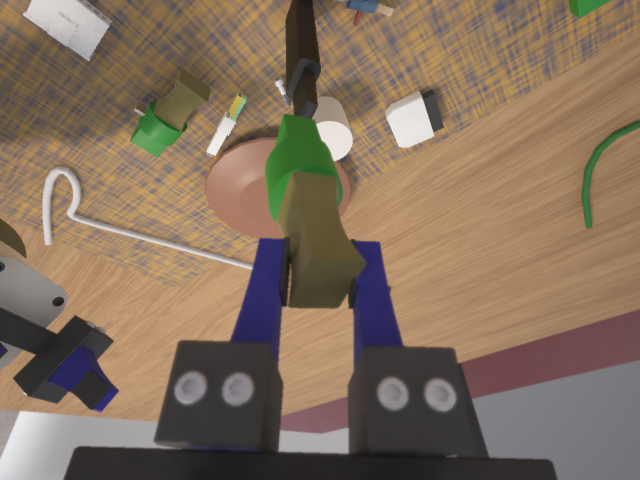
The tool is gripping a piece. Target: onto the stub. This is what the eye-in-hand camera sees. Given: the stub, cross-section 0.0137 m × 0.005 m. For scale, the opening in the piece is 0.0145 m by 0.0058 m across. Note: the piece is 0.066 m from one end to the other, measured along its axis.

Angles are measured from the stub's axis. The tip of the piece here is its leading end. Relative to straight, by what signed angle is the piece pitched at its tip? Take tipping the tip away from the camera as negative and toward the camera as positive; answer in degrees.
-5°
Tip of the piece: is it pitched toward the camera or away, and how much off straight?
Away, 5°
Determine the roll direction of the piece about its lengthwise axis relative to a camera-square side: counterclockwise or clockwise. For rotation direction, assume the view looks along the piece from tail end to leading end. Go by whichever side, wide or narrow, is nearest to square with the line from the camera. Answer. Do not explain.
Clockwise
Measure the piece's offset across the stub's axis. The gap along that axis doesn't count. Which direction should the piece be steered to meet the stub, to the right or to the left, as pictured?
It should be steered to the right.
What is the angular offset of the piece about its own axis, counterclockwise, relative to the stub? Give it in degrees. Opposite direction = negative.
6
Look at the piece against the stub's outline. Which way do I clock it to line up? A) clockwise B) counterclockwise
A
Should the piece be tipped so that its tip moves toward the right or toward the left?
Its tip should move toward the right.
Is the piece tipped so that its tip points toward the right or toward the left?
Its tip points toward the left.
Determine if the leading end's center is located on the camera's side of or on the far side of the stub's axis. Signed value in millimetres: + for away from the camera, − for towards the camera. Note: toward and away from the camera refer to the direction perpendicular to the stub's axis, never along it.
0
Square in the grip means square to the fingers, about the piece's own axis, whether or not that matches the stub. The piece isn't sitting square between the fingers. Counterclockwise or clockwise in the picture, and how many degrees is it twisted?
Clockwise, 17°
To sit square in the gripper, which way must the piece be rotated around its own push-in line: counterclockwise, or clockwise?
It must be rotated counterclockwise, by 17 degrees.
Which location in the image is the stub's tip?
(305,119)
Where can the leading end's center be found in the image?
(292,141)
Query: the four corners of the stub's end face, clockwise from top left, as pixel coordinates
(307,103), (317,107), (304,133), (295,130)
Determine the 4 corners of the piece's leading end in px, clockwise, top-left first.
(283,112), (315,119), (300,166), (270,161)
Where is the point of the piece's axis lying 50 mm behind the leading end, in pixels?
(314,239)
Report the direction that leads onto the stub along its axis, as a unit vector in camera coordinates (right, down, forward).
[-0.06, -0.80, 0.60]
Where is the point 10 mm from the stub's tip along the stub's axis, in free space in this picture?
(306,134)
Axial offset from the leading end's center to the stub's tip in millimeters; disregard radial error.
15 mm
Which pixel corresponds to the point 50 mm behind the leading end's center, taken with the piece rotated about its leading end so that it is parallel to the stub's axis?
(295,250)
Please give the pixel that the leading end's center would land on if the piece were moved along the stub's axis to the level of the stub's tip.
(291,118)
